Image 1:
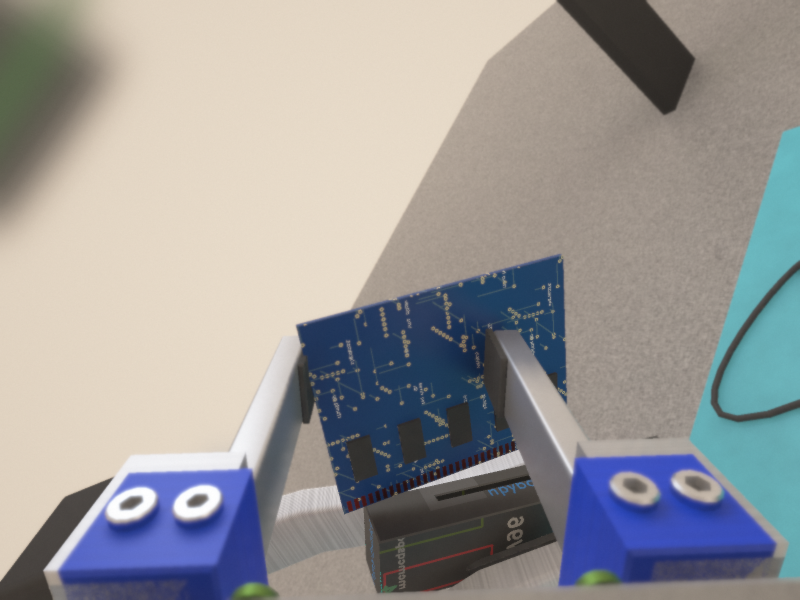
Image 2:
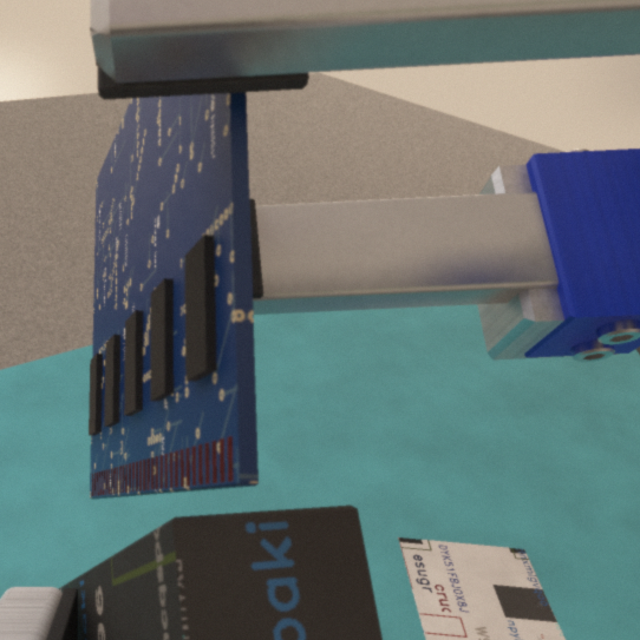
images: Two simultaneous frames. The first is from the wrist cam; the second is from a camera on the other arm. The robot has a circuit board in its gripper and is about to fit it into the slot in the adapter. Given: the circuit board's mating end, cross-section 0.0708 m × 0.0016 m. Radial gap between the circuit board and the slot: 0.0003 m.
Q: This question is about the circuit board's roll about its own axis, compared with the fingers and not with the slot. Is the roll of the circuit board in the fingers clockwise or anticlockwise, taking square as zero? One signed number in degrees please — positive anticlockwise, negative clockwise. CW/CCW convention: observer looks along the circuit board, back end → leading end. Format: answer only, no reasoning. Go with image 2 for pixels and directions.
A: 17
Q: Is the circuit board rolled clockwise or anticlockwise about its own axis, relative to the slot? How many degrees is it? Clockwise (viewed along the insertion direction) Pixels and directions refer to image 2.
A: anticlockwise, 1°
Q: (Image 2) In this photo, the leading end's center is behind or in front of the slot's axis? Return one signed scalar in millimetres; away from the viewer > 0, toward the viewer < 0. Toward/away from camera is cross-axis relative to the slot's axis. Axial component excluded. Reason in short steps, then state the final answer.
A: Image 2: leading end at [144, 494], slot at [118, 571]
Image 1: leading end at [461, 469], slot at [545, 472]
Let g be the gap along the axis, d the offset away from image 2's camera, and s the offset to the right in image 2
s ≈ 4.3 mm
In image 2 it looks 8.5 mm out along the axis: 1.0 g - 0.07 d = 8.5
In image 1 it looks -23.1 mm across the axis (right is positive): 0.91 d + 0.41 s = -23.1
Solving: g = 6.6 mm, d = -27.3 mm
Final answer: -27.3
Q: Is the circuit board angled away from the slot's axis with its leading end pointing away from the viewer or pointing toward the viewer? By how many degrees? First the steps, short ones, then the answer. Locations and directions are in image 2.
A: Leading end at [144, 494]
50 mm back along its center line: [145, 121]
If it were straight, that would be at [113, 149]
The difference has a component of 29.6 px toward the viewer
At about 4.21 px/mm, that's 29.6 / 4.21 = 7.0 mm
Its back end leans asin(7.0 / 50) = 8° that way, so its leading end points away from the viewer
Final answer: away, 8°
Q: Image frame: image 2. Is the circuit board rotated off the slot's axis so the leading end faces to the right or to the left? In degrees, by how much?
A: left, 5°
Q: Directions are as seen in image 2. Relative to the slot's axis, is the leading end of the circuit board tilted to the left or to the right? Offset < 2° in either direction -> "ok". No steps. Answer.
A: left
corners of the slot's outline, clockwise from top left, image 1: [438, 494], [635, 449], [640, 453], [441, 499]
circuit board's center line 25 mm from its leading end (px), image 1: [452, 396]
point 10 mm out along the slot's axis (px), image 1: [547, 444]
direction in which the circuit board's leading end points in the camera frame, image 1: [0.15, 0.91, 0.38]
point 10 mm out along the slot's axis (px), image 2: [113, 504]
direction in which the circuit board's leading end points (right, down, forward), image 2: [0.00, 0.97, -0.24]
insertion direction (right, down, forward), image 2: [0.10, 0.92, -0.37]
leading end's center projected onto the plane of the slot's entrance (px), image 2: [149, 551]
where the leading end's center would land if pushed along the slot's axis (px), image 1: [461, 488]
